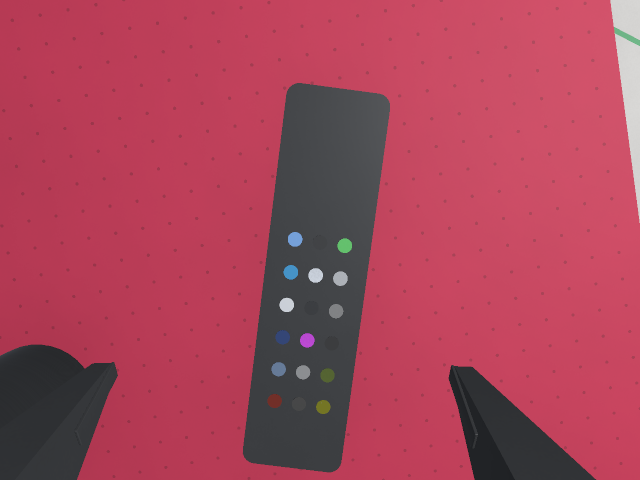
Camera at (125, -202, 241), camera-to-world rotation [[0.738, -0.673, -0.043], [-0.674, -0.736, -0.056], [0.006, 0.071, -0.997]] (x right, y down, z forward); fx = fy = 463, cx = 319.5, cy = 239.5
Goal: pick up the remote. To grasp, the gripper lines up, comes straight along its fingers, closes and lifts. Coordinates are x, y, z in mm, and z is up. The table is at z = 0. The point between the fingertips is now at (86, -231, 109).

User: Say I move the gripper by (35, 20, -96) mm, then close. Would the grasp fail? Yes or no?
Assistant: No

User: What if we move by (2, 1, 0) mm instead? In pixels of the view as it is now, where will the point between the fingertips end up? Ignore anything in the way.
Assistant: (287, 364)

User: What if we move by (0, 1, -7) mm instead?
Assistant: (282, 359)

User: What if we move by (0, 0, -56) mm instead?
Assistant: (293, 322)

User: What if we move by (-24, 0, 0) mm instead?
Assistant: (222, 424)
